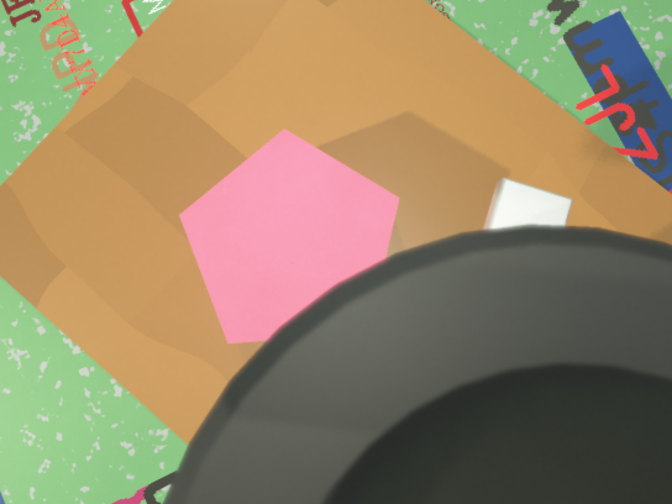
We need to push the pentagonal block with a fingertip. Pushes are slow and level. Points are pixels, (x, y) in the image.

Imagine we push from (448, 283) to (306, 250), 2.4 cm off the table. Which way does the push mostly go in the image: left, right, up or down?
left

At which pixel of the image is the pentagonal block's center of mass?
(297, 246)

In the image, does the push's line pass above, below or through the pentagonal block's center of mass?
Through it

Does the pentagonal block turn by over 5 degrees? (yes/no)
no
